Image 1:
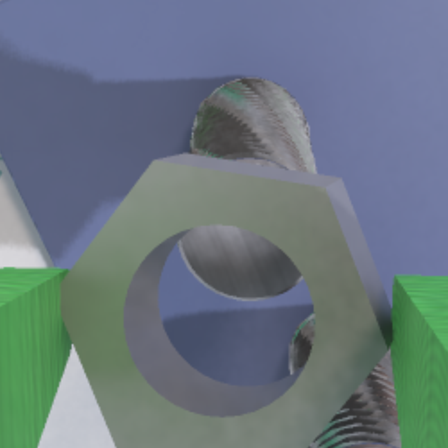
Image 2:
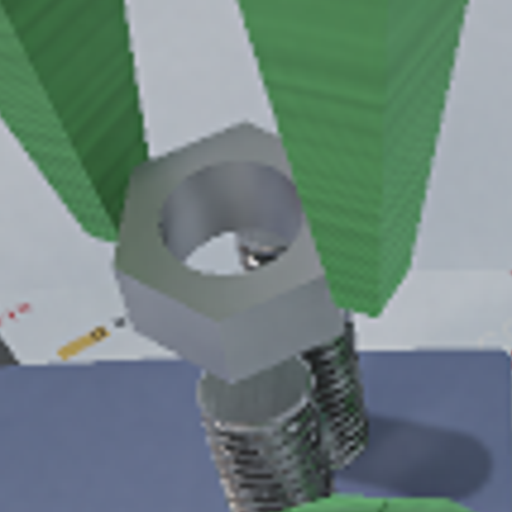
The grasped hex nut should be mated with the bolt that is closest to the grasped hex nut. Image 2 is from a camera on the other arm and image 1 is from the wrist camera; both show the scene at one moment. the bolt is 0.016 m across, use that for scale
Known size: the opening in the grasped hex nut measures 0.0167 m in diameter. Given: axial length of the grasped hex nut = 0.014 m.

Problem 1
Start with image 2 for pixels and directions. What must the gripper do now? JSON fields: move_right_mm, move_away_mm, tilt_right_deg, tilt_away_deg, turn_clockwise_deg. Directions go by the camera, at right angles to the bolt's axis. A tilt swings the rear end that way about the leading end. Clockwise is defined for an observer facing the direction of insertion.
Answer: {"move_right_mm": -1.8, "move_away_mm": -1.5, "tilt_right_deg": -1, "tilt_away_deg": 13, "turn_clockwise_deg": 0}
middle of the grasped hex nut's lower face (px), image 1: (244, 300)
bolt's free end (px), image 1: (249, 232)
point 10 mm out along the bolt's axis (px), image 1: (249, 258)
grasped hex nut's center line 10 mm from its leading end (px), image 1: (225, 315)
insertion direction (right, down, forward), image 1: [-0.03, -0.34, 0.94]
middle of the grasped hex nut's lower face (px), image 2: (244, 283)
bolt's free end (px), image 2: (253, 383)
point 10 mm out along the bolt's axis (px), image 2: (240, 329)
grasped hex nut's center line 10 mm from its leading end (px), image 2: (235, 234)
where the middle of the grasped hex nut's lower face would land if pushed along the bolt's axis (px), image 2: (265, 372)
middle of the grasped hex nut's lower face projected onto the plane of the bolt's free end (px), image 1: (245, 253)
